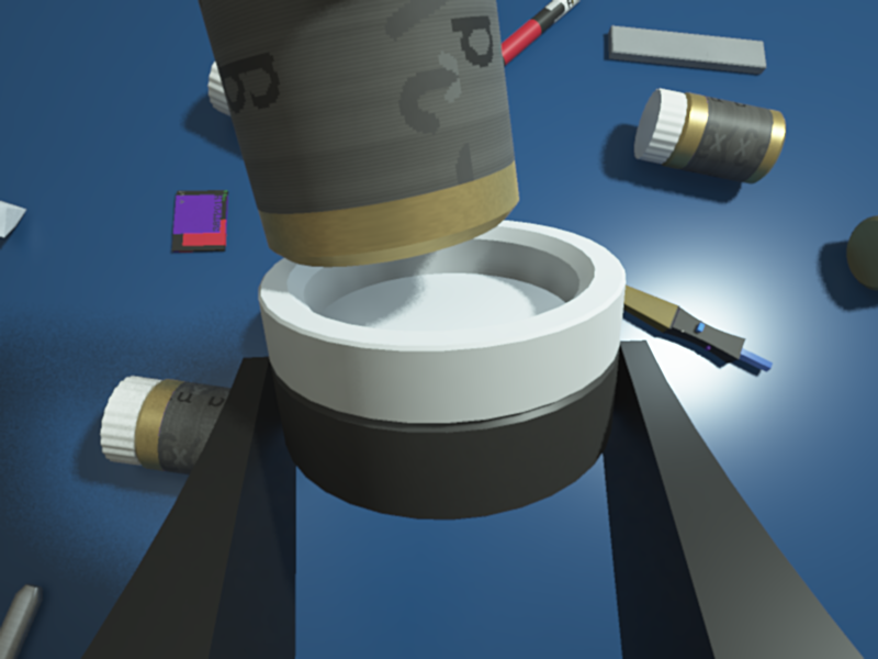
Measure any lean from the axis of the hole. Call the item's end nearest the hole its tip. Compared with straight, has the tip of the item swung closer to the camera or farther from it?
closer
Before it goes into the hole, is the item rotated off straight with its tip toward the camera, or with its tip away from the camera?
It's rotated with its tip toward the camera.
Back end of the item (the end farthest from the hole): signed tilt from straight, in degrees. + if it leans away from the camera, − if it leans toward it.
3°
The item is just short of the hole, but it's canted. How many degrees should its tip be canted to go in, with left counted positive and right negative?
+7°
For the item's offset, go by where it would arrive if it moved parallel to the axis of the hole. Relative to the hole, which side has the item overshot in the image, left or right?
Left
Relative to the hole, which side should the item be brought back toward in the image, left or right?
Right
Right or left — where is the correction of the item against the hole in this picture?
Right
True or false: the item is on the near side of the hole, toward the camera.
False
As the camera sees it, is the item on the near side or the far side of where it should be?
the far side
